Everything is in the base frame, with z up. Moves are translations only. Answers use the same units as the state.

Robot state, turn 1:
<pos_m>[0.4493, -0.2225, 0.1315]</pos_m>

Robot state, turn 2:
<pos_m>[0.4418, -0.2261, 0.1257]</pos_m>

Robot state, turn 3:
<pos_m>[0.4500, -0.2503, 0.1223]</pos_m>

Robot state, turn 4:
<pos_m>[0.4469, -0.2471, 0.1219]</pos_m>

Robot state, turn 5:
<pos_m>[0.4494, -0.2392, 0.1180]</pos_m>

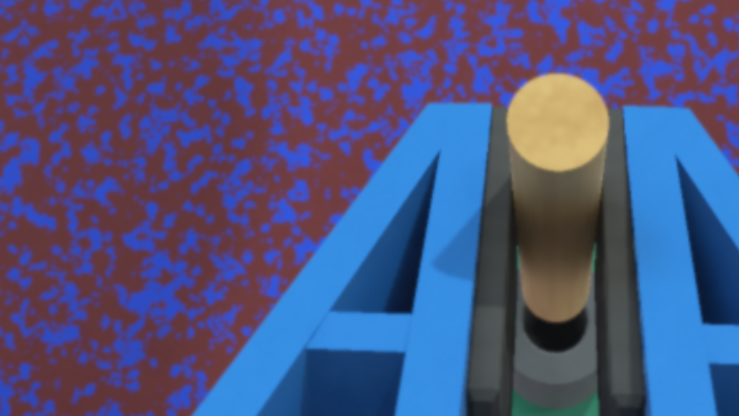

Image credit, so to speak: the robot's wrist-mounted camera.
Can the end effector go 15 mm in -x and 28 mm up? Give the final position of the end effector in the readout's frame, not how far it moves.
[0.4344, -0.2392, 0.1460]
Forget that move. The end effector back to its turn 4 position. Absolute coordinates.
[0.4469, -0.2471, 0.1219]
